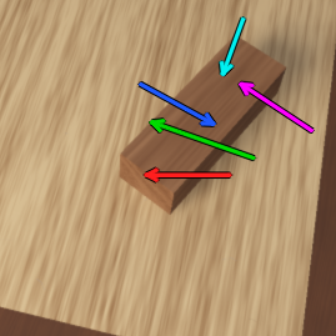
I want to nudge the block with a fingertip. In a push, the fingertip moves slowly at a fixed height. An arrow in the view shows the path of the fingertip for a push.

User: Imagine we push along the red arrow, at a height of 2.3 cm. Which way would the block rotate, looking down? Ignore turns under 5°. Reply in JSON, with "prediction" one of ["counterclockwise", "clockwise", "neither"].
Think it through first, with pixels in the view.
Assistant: The push goes from (229, 175) to (146, 174).
In the view, it goes mostly left.
The center of mass is at (203, 121).
The push's line passes below the center of mass.
Pushing left, below the center of mass, turns it clockwise.
Answer: {"prediction": "clockwise"}
